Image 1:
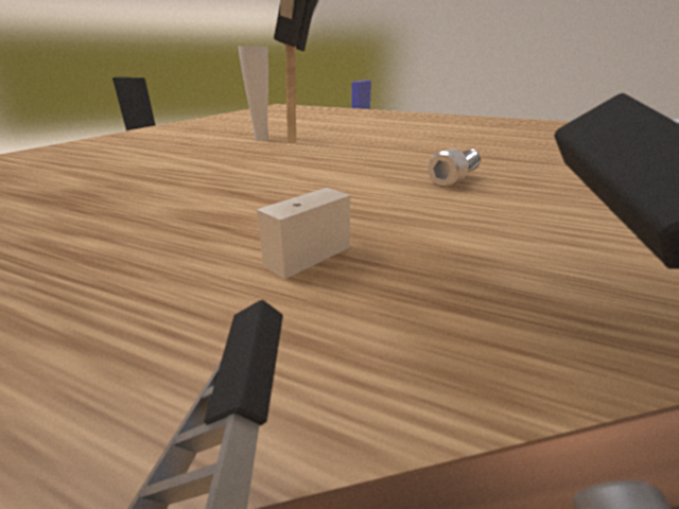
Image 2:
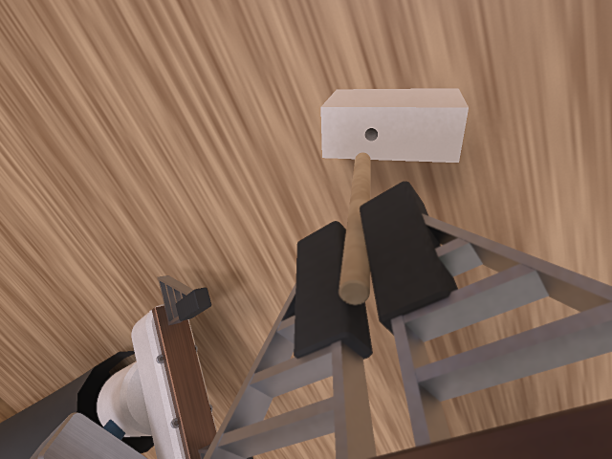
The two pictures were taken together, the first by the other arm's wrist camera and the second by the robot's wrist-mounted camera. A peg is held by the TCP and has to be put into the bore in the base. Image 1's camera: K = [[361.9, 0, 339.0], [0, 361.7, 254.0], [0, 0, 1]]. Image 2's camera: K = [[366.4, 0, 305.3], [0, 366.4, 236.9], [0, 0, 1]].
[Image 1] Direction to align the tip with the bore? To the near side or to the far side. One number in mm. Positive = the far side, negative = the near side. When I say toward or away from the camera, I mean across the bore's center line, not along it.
-2
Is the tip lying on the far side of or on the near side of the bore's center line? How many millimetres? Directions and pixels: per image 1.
far side, 2 mm
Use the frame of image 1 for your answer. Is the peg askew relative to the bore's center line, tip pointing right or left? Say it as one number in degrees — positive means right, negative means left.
-3
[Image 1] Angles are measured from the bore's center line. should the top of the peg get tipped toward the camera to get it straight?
yes
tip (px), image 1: [291, 142]
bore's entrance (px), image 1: [296, 204]
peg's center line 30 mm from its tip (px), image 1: [290, 73]
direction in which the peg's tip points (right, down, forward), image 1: [-0.04, 0.92, 0.39]
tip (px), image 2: [362, 159]
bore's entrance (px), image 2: [371, 134]
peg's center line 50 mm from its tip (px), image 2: [356, 251]
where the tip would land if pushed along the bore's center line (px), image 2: [372, 129]
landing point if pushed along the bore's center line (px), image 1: [295, 203]
